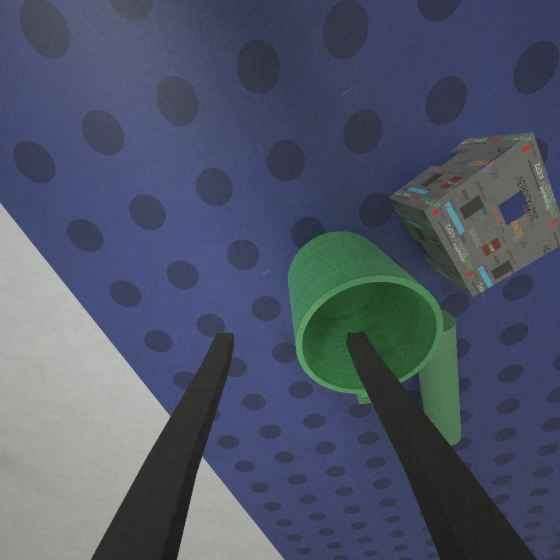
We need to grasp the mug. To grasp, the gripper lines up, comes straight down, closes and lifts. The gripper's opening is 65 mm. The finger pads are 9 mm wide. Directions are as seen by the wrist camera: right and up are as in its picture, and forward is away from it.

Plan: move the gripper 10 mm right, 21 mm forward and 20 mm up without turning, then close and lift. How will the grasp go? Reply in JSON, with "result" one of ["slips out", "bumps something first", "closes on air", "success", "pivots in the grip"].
{"result": "success"}

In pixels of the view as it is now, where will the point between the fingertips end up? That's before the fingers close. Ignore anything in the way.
[303, 301]
